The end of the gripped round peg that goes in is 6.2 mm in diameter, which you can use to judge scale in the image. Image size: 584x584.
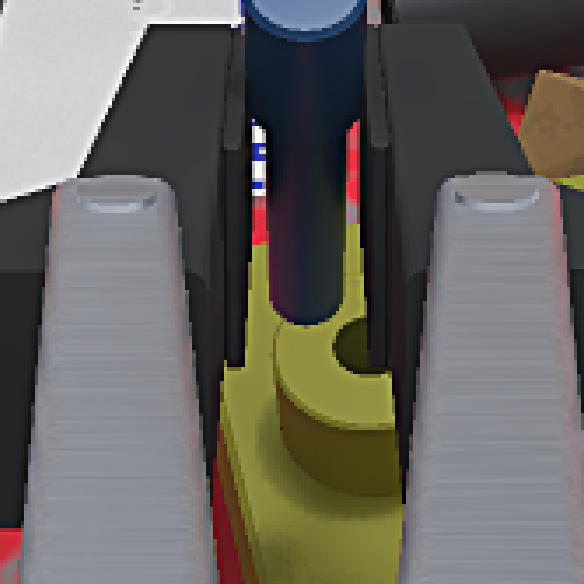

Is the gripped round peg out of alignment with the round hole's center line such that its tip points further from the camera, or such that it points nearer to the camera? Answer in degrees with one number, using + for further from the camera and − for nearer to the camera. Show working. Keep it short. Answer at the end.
If it were straight, the gripped round peg would be seen about 40° from end-on
It's seen about 28° from end-on
Its tail end leans 40 - 28 = 12° nearer to the camera, so its tip points further from the camera
Answer: 12
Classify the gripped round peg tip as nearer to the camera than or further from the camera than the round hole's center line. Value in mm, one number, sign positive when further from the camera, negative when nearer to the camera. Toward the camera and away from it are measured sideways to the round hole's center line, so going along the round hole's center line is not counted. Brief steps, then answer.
Tip at (306, 296), round hole at (370, 345)
Gap along the axis ≈ 16.7 mm
Pushed straight in, it lands at (319, 420)
Its miss has a component of 70.3 px nearer to the camera
Scale that way ≈ 9.08 px/mm
Offset = 70.3 / 9.08 = 7.7 mm
Answer: -7.7
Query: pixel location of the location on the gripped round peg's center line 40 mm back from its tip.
(305, 11)
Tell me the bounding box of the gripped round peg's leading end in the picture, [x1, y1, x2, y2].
[278, 270, 335, 322]
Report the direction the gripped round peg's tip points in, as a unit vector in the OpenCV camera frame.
[0.01, 0.63, 0.78]
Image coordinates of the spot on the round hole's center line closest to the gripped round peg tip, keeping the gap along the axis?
(360, 220)
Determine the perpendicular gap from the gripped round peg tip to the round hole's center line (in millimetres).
9.3 mm
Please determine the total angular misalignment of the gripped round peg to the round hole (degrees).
13°
